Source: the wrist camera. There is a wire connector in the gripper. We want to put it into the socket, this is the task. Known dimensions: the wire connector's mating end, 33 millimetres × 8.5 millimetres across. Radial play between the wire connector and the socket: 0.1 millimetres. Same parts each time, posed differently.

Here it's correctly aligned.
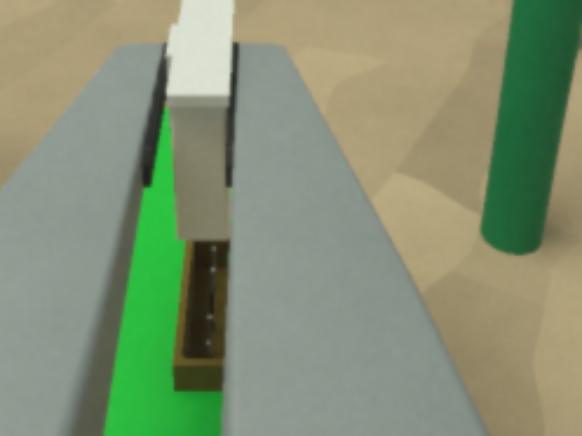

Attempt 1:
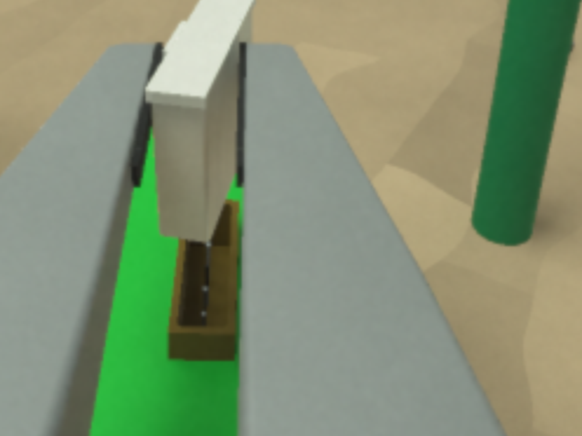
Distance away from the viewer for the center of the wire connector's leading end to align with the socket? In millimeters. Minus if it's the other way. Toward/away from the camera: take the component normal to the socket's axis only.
+3.4

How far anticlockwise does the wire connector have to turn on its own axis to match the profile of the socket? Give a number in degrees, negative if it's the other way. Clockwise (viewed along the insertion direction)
+12

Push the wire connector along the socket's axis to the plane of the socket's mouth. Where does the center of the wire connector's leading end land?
(209,272)

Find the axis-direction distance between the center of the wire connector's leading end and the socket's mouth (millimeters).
21.9 mm

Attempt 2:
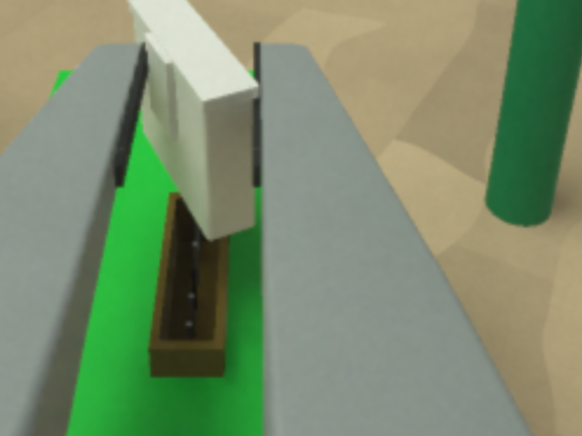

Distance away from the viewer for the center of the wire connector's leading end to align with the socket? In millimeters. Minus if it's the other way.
-9.8

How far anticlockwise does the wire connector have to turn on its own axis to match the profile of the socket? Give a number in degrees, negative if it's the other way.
-25

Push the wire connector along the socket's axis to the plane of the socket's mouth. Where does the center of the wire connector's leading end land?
(197,222)

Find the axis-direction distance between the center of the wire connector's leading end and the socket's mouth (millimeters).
11.1 mm

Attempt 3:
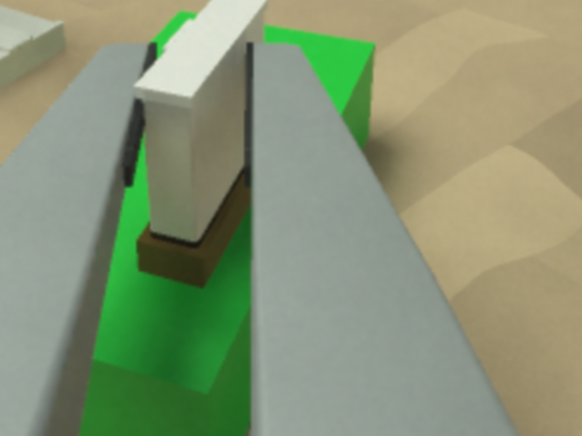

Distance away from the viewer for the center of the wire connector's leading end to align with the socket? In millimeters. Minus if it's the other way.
0.0

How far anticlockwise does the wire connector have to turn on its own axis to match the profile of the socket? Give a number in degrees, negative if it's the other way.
0

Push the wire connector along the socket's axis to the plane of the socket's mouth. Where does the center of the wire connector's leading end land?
(211,181)

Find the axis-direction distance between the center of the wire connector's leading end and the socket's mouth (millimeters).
1.1 mm

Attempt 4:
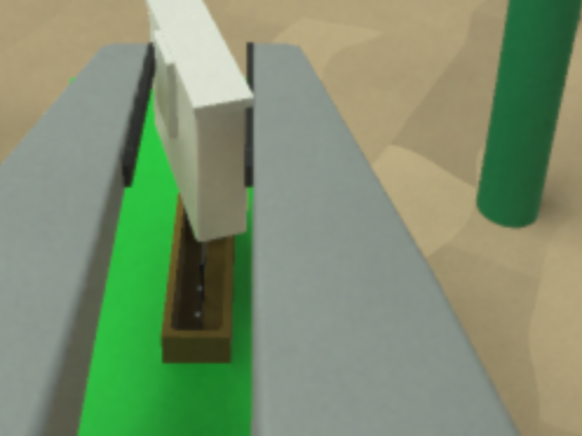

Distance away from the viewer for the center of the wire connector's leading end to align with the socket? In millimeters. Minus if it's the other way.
-2.3

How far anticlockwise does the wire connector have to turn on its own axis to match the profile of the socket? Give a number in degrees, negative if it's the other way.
-18

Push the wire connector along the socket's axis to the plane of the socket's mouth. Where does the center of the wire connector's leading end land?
(199,248)

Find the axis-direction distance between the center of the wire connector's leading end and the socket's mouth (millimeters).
18.1 mm

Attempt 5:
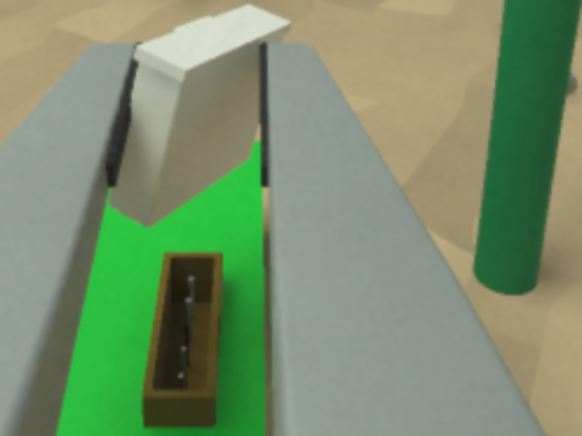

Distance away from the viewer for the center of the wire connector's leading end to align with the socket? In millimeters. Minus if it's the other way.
-4.2

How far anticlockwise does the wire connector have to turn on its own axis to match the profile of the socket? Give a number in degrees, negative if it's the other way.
+30

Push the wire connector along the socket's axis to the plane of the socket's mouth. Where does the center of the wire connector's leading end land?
(188,300)

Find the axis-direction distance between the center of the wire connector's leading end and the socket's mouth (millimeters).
26.0 mm
